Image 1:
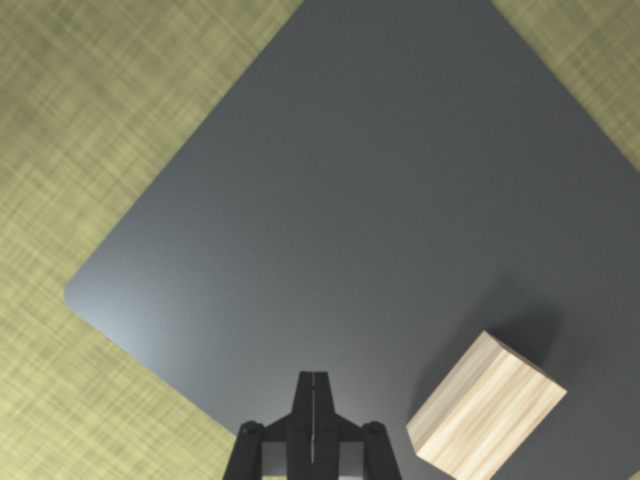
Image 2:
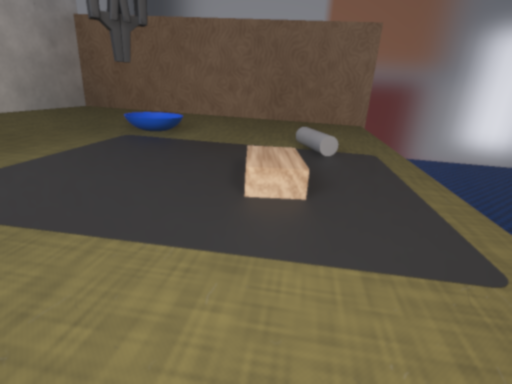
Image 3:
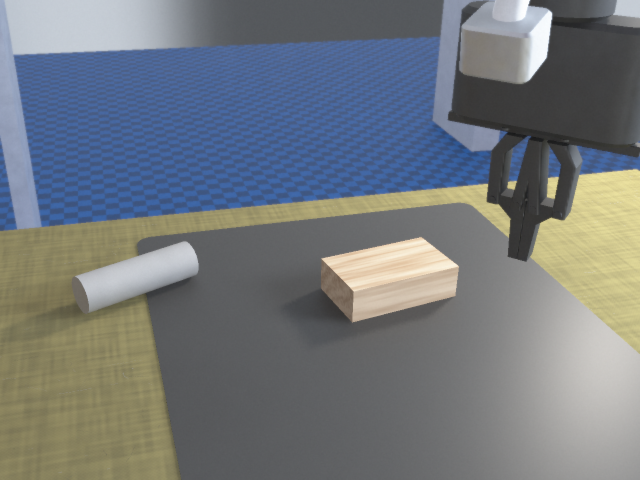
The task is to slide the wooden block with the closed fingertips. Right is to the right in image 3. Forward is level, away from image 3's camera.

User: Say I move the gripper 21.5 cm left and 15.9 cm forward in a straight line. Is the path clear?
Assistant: Yes
